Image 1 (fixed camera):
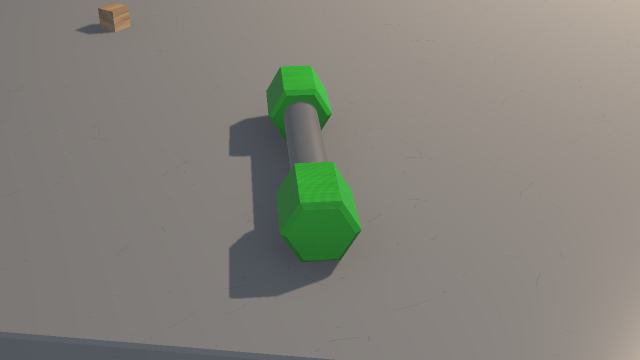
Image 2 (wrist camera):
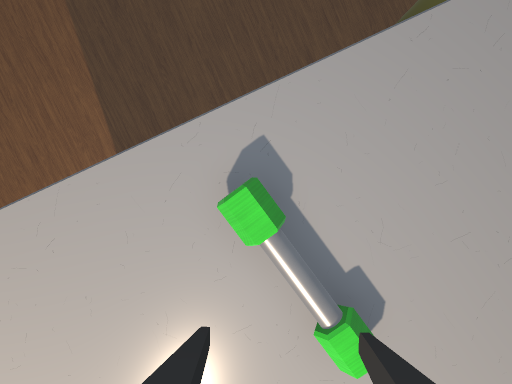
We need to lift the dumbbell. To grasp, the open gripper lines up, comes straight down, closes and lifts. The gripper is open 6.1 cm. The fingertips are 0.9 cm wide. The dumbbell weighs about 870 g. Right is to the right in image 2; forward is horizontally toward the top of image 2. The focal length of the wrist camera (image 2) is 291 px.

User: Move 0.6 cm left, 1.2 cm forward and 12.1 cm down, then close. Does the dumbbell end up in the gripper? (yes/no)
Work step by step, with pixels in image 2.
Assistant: Open fingertips: (227, 236) and (301, 238)
Their height above the table: 4.4 cm
Way in: clear.
Between the pads: nothing. They close 0.5 cm short of it.
Answer: no

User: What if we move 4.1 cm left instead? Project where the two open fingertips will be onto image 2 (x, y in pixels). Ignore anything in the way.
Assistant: (110, 335) and (257, 341)

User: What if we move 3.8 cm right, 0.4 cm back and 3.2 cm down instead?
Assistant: (292, 306) and (409, 311)

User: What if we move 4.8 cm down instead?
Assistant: (224, 287) and (330, 291)

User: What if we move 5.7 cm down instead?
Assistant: (225, 281) and (326, 284)
